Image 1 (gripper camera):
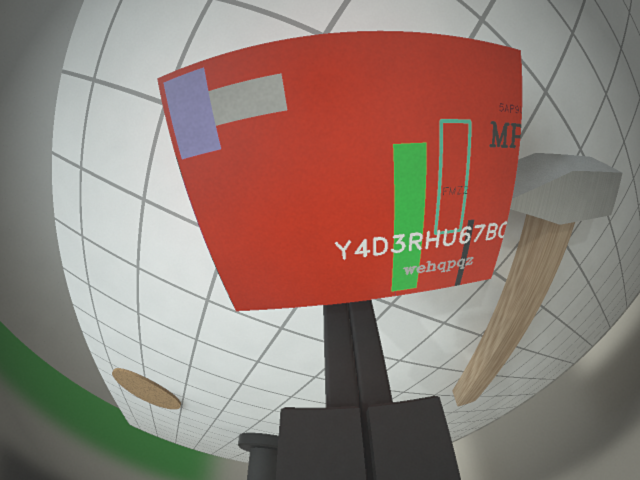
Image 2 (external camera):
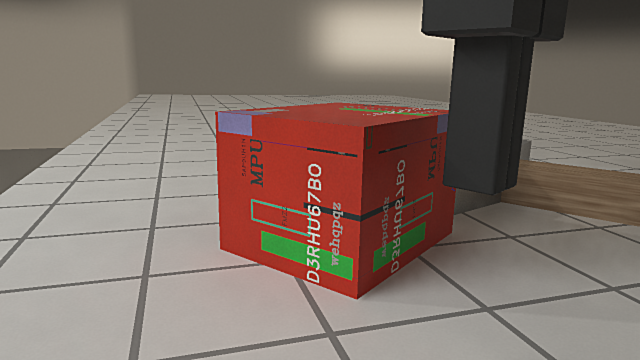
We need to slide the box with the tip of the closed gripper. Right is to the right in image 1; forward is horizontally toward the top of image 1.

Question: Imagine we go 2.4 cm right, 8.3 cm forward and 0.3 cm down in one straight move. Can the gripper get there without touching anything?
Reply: No.
